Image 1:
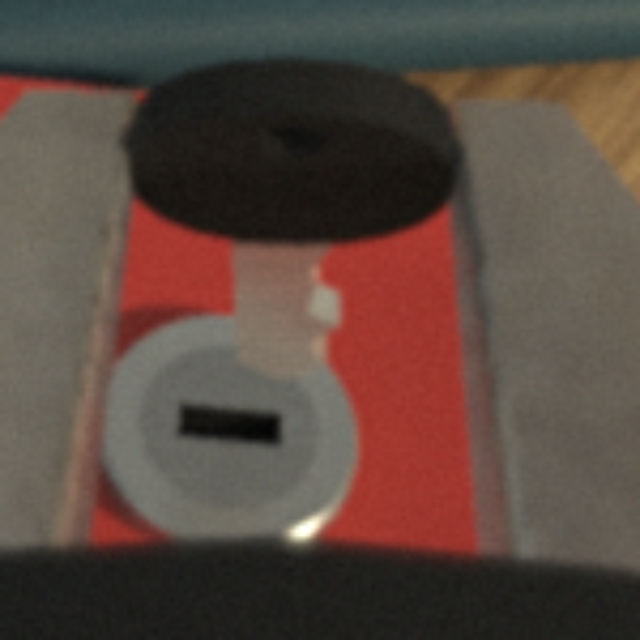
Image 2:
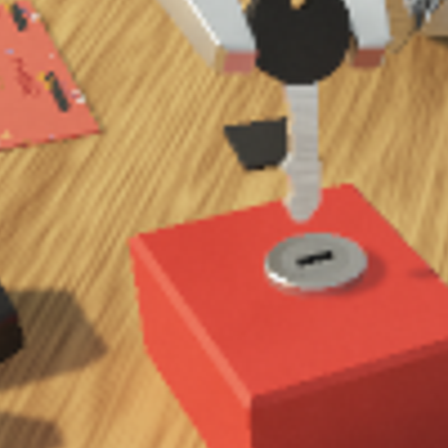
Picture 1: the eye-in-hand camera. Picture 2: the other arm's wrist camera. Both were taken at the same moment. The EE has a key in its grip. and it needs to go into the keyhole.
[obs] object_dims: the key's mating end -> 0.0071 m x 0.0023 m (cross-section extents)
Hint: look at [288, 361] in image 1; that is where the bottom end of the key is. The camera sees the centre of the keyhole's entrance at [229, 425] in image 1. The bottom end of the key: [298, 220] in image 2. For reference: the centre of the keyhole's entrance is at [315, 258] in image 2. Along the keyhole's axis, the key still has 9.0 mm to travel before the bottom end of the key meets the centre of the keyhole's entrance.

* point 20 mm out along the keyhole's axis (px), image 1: [276, 263]
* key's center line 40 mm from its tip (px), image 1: [293, 114]
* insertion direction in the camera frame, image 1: [-0.17, 0.73, 0.67]
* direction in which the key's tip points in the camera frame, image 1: [0.00, 0.56, 0.83]
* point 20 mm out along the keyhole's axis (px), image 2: [309, 164]
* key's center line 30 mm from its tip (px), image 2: [297, 54]
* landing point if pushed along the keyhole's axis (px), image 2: [301, 261]
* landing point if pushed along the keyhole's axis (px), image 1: [266, 430]
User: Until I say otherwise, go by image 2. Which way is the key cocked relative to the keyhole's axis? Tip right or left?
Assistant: left
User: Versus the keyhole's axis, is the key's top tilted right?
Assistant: yes
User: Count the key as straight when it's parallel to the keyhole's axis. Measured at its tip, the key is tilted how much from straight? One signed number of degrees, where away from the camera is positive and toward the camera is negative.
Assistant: -16°
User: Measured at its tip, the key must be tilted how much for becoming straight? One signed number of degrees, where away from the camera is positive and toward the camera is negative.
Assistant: +16°
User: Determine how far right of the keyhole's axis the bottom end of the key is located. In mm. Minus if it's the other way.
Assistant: -3
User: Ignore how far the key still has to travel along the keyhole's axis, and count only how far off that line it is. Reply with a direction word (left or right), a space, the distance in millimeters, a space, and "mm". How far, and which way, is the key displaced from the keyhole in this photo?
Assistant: left 3 mm
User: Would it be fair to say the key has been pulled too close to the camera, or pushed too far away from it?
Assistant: pulled
